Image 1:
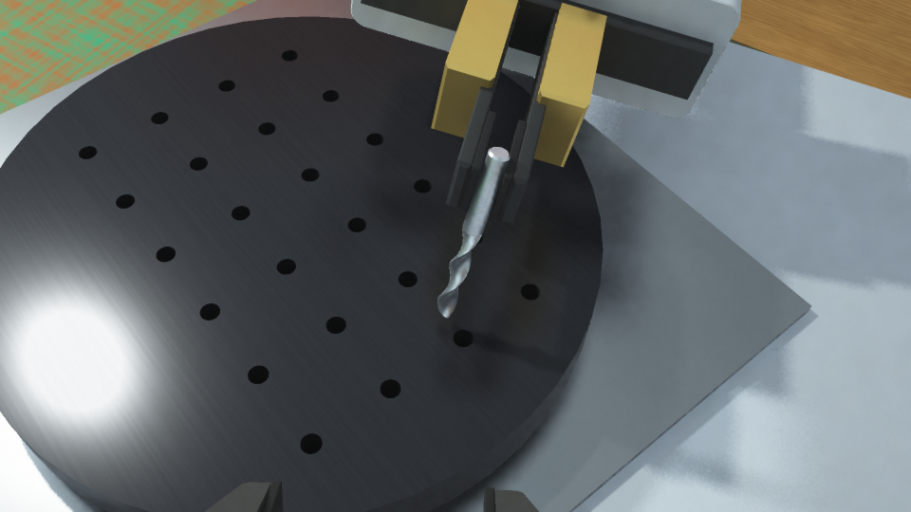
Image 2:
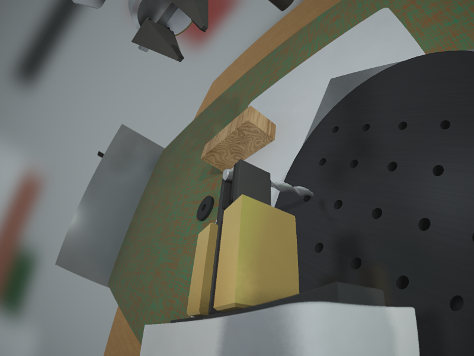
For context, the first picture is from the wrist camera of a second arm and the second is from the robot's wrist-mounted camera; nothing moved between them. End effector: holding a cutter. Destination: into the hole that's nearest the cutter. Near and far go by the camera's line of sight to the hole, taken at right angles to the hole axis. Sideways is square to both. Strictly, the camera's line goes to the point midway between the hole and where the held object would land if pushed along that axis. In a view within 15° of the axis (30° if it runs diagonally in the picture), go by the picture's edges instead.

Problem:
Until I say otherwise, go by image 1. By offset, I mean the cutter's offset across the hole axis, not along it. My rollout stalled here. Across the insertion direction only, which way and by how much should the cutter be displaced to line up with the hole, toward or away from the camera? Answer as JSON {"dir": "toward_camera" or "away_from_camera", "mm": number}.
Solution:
{"dir": "toward_camera", "mm": 5.5}

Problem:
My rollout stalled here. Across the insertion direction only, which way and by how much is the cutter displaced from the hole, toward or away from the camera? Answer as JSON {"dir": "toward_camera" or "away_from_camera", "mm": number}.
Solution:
{"dir": "away_from_camera", "mm": 5.5}

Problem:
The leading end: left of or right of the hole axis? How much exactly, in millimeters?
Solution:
Left, 6.5 mm

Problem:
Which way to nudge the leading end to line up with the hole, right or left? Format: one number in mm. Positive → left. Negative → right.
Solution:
-6.5

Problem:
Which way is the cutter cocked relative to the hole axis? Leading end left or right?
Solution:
Left

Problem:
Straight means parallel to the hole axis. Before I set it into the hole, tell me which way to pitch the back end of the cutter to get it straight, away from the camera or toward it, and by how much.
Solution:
Toward the camera by 12°

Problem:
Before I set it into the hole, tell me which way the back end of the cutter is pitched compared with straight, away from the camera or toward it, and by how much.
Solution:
Away from the camera by 12°
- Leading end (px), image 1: (443, 310)
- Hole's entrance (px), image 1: (463, 338)
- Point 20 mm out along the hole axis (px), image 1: (466, 303)
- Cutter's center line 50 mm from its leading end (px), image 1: (488, 185)
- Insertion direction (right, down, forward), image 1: [-0.04, 0.59, 0.81]
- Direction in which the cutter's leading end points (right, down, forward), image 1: [-0.25, 0.71, 0.66]
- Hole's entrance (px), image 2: (307, 197)
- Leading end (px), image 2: (310, 193)
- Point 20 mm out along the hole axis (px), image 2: (287, 184)
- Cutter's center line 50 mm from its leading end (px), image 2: (243, 178)
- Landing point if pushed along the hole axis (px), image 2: (316, 197)
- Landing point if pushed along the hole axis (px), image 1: (443, 321)
